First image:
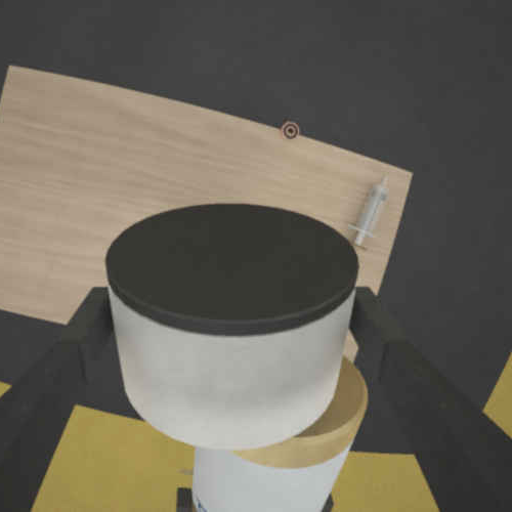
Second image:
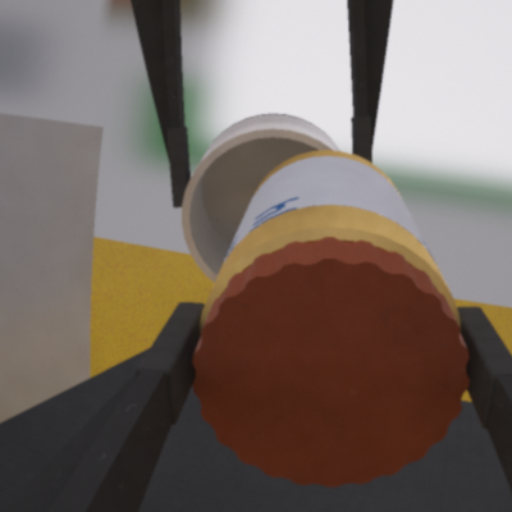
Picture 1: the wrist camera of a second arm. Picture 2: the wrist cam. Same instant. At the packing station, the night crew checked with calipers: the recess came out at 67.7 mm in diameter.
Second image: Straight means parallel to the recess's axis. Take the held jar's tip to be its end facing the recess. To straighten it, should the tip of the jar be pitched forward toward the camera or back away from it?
The tip should be pitched forward toward the camera.
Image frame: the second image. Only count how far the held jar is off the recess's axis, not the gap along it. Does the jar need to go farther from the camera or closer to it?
Closer to the camera, by 3.4 mm.
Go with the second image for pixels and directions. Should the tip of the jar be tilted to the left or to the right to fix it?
The tip should be tilted to the left.
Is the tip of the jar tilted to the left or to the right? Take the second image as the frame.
The tip is tilted to the right.
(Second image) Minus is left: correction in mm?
-20.5 mm
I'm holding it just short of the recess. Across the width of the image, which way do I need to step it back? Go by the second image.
To the left.
